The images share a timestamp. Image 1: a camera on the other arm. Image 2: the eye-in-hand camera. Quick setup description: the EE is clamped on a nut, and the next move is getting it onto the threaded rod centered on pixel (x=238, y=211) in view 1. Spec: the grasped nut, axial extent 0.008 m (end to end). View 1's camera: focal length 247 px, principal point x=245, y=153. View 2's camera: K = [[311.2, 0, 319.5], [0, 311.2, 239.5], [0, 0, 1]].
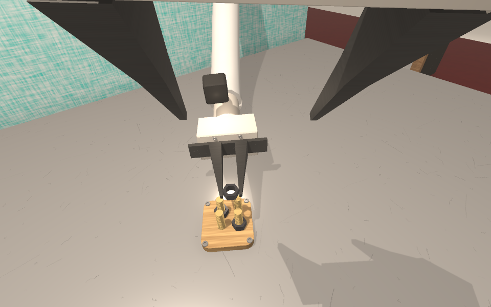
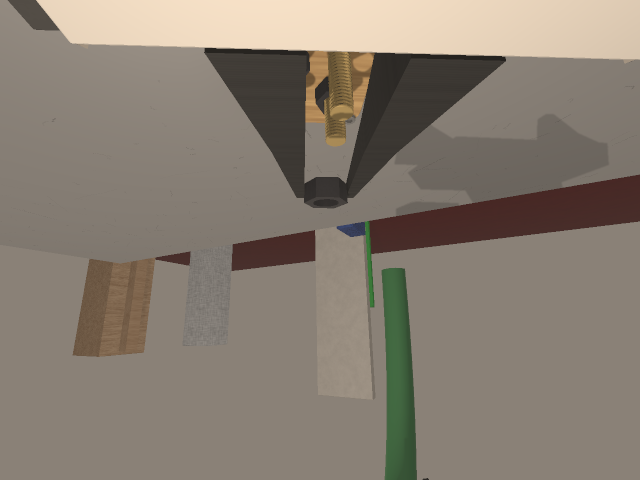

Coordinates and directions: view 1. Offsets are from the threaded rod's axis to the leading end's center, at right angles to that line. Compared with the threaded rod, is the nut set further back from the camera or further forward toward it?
Further back
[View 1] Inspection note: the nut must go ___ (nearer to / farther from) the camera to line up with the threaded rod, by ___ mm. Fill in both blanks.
Nearer to, 6.4 mm
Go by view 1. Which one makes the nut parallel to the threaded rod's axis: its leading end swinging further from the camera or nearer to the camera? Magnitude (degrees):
Nearer, 5°
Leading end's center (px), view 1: x=231, y=194
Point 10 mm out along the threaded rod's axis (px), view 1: x=237, y=206
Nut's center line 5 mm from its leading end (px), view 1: x=230, y=191
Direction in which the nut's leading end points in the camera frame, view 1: [0.03, 0.69, 0.73]
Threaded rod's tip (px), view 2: x=335, y=141
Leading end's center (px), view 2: x=325, y=183
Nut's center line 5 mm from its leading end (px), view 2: x=325, y=195
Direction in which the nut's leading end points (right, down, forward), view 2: [-0.02, -0.99, 0.17]
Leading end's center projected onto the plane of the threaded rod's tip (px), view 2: x=324, y=133
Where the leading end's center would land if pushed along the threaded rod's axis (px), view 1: x=232, y=207
